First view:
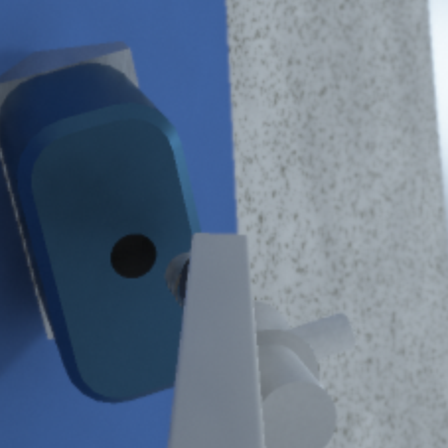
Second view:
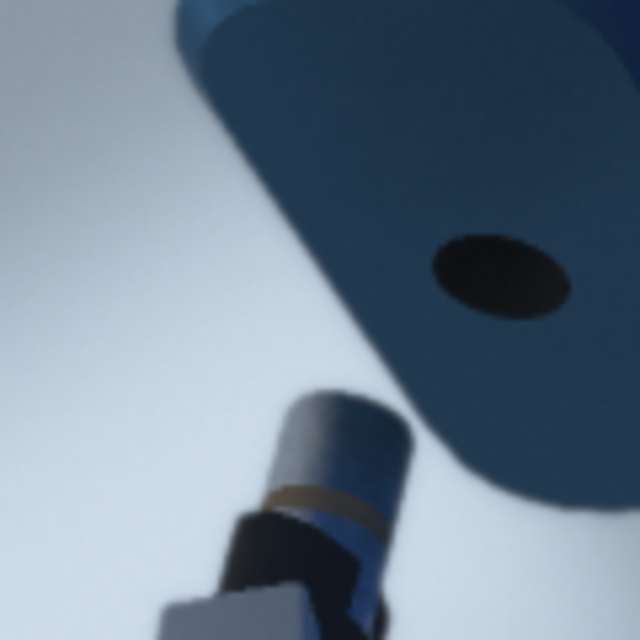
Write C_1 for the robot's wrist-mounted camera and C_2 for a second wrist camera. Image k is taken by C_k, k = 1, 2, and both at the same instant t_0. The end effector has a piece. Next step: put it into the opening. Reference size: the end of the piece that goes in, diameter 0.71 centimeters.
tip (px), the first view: (187, 274)
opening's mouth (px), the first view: (133, 256)
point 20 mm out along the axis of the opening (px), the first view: (164, 307)
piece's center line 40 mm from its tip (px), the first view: (275, 394)
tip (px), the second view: (351, 425)
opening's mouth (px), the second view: (500, 277)
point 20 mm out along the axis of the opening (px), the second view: (421, 597)
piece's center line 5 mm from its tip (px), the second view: (330, 507)
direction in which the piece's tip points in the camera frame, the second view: [0.27, -0.77, 0.58]
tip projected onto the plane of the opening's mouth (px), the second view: (392, 275)
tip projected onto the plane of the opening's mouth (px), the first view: (171, 250)

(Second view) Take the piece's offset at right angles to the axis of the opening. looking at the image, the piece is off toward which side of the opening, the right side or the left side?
the left side

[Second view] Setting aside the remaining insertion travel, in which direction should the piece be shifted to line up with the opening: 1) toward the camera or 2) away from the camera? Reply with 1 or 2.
1

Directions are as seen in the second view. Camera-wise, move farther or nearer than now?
Nearer

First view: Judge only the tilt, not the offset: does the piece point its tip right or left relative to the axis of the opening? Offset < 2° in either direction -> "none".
none

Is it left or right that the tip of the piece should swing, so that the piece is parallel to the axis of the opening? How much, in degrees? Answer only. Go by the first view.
0°
